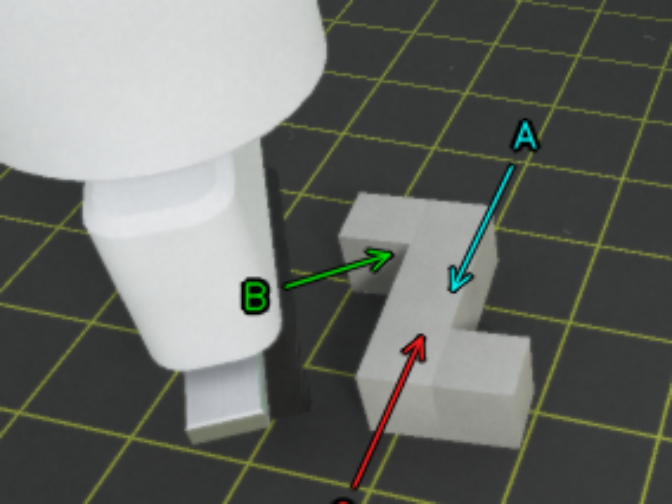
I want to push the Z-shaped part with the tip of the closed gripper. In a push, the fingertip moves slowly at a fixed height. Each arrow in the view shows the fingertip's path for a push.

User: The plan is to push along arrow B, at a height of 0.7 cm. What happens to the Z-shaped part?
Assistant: It slides, and turns clockwise by about 25° (seen from above).
